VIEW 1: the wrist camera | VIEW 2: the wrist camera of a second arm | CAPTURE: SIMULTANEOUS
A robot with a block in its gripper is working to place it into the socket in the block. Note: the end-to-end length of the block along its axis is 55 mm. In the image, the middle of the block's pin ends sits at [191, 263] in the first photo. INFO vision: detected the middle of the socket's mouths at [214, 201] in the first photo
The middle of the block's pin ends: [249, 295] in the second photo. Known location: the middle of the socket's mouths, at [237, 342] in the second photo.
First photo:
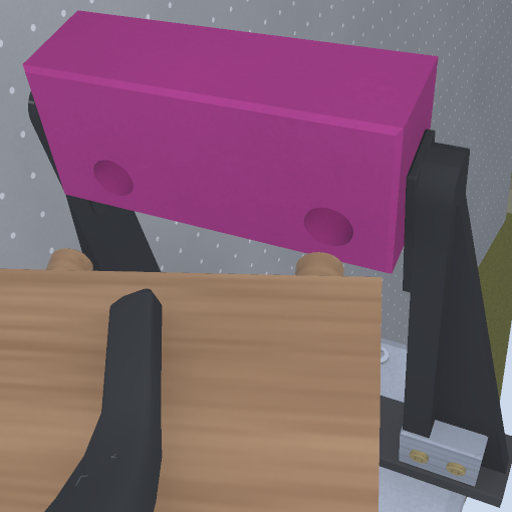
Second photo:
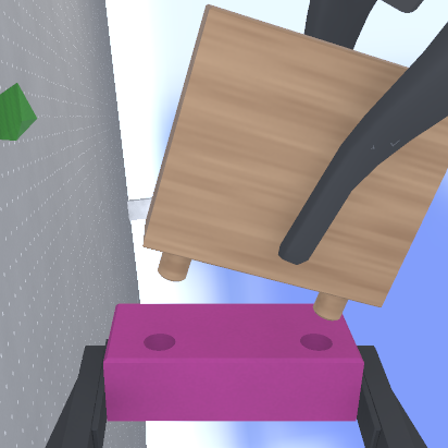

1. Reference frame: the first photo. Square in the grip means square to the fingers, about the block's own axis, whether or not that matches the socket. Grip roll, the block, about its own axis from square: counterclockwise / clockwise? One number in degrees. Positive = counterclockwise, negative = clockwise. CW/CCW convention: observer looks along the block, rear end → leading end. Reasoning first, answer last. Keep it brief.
Across its leading end, its midline runs from [53, 260] to [343, 266]
Square in the fingers, that would run from [69, 288] to [335, 233]
So it's rolled about 17° clockwise
So: -17

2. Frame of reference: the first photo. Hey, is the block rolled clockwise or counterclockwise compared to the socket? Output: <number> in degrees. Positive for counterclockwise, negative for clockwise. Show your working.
Across its leading end, its midline runs from [53, 260] to [343, 266]
Matched to the socket, that would run from [52, 258] to [343, 268]
So it's rolled about 1° counterclockwise
So: 1

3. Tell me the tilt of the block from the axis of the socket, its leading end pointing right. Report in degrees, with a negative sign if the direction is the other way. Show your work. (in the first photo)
Leading end at [191, 263]
20 mm back along its center line: [164, 376]
If it were straight, that would be at [124, 369]
The difference has a component of 37.5 px right
At about 7.78 px/mm, that's 37.5 / 7.78 = 4.8 mm
Its rear end leans asin(4.8 / 20) = 14° that way, so its leading end points left
So: -14

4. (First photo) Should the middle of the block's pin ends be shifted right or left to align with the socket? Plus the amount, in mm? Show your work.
Leading end at [191, 263], socket at [214, 201]
Gap along the axis ≈ 12.6 mm
Pushed straight in, it lands at [227, 206]
Its miss has a component of 14.2 px right
Scale that way ≈ 6.52 px/mm
Offset = 14.2 / 6.52 = 2.2 mm
So: left, 2.2 mm

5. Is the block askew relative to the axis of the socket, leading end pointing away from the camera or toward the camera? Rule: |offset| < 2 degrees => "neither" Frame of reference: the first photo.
away

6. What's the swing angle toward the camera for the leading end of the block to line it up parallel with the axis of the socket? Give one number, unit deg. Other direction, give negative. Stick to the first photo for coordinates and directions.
9
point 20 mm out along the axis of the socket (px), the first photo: [153, 293]
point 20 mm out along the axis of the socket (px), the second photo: [240, 264]
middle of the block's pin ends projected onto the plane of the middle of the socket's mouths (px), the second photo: [247, 343]
